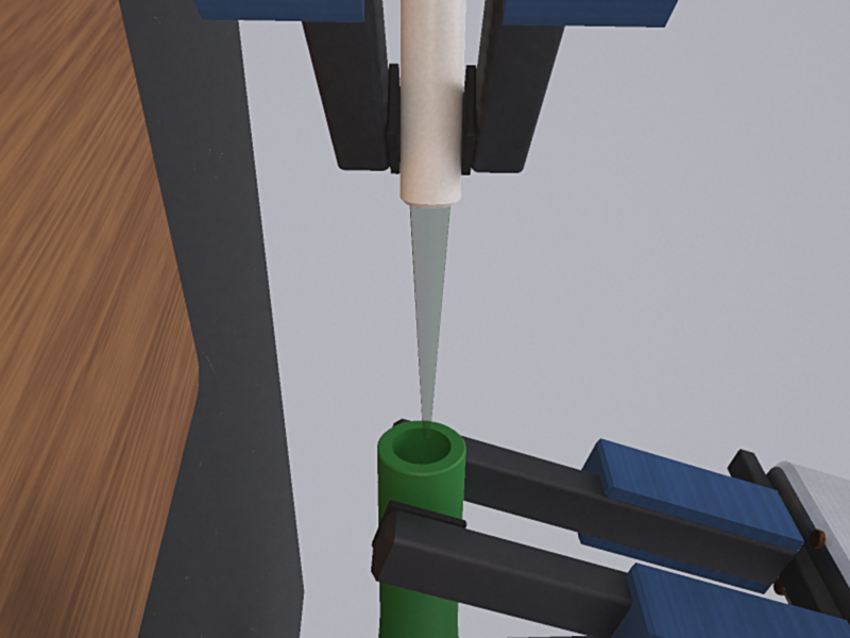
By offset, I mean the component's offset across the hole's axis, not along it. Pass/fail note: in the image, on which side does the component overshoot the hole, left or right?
Right
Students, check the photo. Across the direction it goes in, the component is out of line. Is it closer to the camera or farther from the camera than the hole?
Closer
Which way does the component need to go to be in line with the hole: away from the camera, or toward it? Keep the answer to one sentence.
It needs to go away from the camera.
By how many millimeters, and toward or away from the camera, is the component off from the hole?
3.8 mm toward the camera.
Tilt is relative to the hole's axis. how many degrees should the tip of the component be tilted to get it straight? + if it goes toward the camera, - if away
-8.2°
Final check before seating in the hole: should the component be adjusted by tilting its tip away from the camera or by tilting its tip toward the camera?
It should be adjusted by tilting its tip 8.2° away from the camera.
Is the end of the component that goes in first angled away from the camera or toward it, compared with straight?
toward
